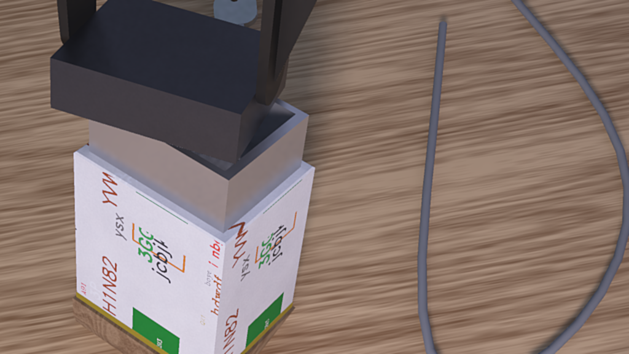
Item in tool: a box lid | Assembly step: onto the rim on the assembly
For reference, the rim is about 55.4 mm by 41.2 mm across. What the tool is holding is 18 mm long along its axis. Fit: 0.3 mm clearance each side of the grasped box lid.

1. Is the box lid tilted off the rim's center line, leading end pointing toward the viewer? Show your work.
Leading end at [172, 97]
10 mm back along its center line: [173, 70]
If it were straight, that would be at [173, 72]
The difference has a component of 1.5 px away from the viewer
At about 2.01 px/mm, that's 1.5 / 2.01 = 0.7 mm
Its rear end leans asin(0.7 / 10) = 4° that way, so its leading end points toward the viewer
Answer: Yes
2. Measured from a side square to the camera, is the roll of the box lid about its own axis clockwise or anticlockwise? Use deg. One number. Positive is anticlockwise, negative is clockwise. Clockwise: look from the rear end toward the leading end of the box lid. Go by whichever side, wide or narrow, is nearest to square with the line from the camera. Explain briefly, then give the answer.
Across its leading end, its midline runs from [84, 71] to [261, 124]
Square to the camera, that would run from [74, 90] to [266, 104]
So it's rolled about 21° clockwise
Answer: -21
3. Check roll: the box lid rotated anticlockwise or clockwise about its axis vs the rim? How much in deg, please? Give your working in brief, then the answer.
Across its leading end, its midline runs from [84, 71] to [261, 124]
Matched to the rim, that would run from [100, 59] to [247, 138]
So it's rolled about 17° anticlockwise
Answer: 17 deg anticlockwise
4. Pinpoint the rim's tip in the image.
[199, 106]
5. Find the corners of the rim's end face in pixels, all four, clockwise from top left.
[88, 97], [174, 41], [308, 115], [228, 180]
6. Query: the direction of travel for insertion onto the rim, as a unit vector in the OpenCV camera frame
[-0.12, 0.73, 0.67]
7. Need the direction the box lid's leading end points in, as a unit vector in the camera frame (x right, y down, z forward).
[-0.13, 0.78, 0.61]
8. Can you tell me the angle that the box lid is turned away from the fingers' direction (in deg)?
6
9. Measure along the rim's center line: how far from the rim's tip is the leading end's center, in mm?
2.2 mm
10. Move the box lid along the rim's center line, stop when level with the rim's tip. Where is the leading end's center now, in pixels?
[171, 103]
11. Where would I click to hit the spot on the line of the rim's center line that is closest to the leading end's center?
[200, 100]
